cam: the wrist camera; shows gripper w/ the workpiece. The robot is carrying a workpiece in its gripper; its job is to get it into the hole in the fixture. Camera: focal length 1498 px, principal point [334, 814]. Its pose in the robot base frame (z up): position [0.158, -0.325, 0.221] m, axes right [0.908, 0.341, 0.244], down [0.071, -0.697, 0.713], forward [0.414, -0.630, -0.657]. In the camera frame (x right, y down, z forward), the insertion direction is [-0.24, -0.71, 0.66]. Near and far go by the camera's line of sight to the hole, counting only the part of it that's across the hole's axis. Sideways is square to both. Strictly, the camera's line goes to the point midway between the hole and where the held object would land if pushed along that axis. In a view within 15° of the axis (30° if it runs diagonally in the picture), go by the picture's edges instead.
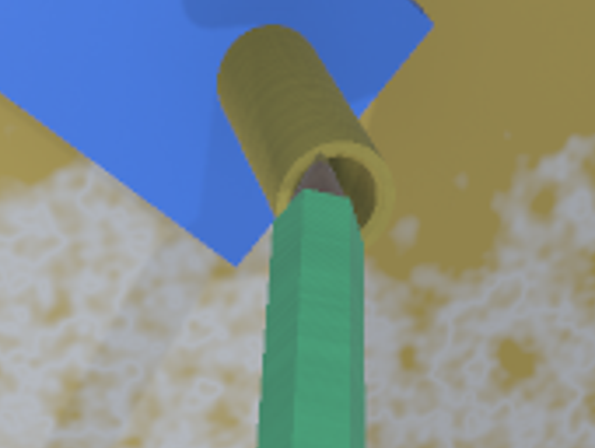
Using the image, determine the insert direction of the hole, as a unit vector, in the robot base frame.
[0.00, 0.00, -1.00]
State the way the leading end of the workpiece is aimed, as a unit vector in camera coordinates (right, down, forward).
[0.01, -0.74, 0.67]
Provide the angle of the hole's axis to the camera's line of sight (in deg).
28.6°
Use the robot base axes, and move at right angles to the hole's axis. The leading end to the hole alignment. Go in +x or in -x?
+x
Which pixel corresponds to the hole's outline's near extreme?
[316, 166]
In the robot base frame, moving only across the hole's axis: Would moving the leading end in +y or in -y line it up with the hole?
-y
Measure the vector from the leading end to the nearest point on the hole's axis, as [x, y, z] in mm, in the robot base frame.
[3.6, -4.4, 0.0]
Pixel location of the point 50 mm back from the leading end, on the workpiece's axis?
[312, 419]
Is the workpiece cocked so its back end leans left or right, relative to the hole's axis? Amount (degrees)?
left, 12.9°
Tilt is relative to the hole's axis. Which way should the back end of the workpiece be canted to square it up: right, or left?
It should be canted right.
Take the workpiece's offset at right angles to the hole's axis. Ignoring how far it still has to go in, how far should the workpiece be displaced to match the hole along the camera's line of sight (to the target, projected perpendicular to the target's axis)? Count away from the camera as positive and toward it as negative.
+6 mm
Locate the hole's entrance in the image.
[336, 203]
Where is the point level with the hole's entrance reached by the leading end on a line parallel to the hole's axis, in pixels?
[319, 156]
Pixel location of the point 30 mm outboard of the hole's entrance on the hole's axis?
[412, 341]
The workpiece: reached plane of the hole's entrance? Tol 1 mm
yes
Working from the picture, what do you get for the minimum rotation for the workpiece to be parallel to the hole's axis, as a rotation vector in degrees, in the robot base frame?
[-5, 14, 0]
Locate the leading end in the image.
[320, 157]
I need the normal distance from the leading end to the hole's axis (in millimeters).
6 mm
